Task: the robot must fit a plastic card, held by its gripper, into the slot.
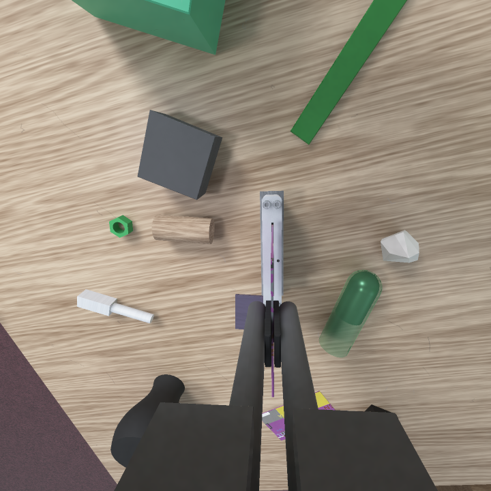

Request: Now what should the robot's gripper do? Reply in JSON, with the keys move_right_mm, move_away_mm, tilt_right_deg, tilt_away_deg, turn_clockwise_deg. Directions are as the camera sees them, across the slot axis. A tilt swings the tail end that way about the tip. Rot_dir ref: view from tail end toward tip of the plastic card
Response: {"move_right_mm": 0.0, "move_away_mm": -0.1, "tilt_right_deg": 0, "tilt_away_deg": 0, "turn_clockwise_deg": 0}
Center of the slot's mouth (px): x=272, y=260
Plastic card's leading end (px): x=272, y=264
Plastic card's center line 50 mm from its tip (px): x=272, y=293
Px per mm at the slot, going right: 1.4
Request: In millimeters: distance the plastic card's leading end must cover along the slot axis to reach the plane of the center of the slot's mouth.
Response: Can't tell exactly from this far: probably 0 to 14 mm. A closer look would settle it.
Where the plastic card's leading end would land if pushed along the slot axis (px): x=272, y=260
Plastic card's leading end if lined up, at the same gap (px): x=272, y=263
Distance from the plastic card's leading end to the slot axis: 0.1 mm
